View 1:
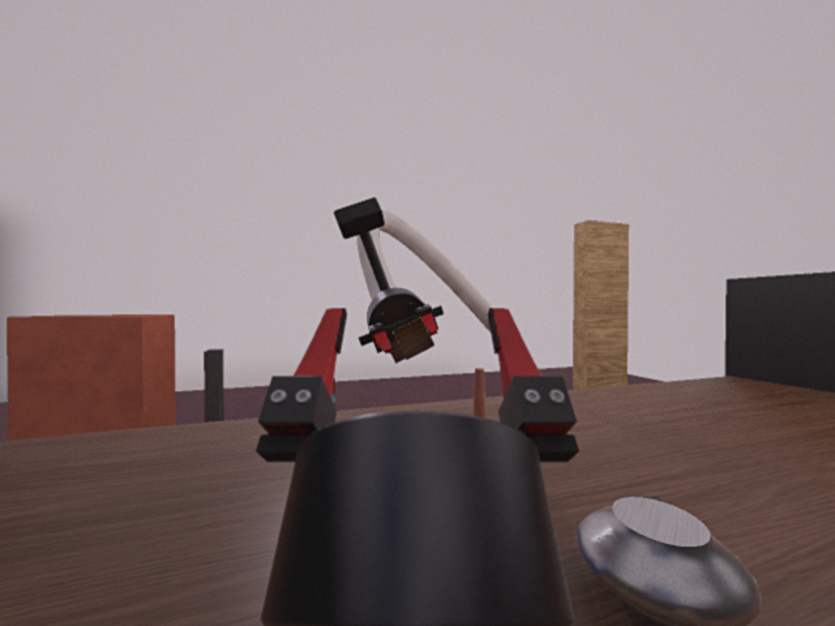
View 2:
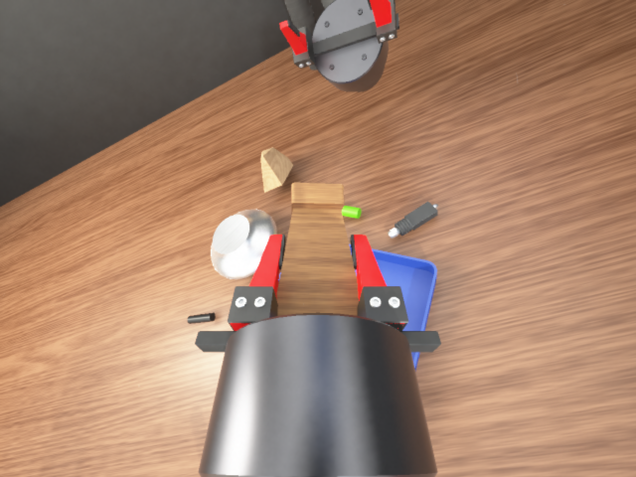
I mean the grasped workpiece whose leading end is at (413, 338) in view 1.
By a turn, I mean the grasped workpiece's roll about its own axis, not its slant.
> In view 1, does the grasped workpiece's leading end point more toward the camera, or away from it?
toward
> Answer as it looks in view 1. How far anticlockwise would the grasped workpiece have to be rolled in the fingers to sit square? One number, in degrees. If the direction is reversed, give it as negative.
-5
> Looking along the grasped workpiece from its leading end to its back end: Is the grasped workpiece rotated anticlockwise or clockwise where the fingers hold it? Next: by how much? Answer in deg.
anticlockwise, 5 deg
